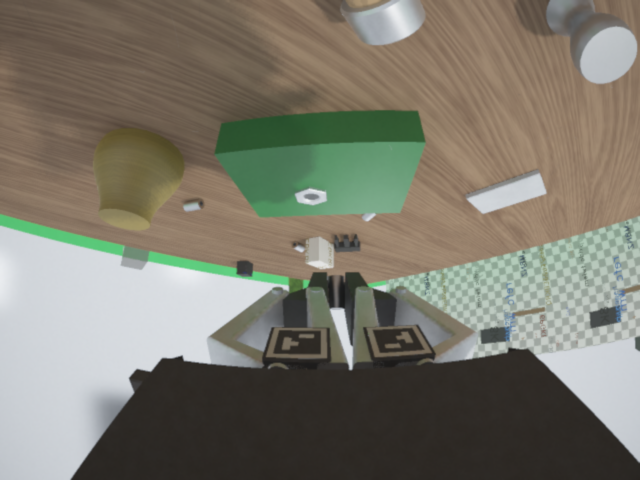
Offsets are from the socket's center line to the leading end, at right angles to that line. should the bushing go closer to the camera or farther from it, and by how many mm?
farther from the camera, 14.7 mm

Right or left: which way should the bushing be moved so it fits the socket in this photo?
left

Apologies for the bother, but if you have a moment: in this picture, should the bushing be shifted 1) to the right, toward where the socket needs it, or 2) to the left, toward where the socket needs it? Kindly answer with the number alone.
2

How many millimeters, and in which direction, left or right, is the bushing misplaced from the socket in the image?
13.5 mm, right
